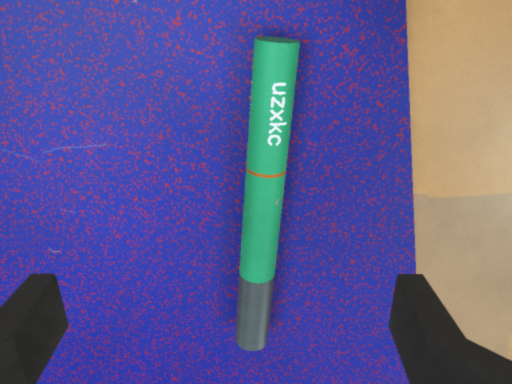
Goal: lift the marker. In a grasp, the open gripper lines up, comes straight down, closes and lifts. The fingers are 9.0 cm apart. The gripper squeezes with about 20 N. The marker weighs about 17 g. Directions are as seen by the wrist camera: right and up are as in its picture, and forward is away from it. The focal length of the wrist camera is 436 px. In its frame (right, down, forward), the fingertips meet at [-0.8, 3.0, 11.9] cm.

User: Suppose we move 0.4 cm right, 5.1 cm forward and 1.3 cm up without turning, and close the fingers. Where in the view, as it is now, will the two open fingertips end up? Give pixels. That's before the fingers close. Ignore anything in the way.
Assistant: [131, 236] and [362, 236]

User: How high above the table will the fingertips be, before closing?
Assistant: 2.4 cm

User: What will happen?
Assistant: The fingers miss it, and close on air.

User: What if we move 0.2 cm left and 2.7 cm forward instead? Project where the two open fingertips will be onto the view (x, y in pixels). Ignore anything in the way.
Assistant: [94, 281] and [362, 281]
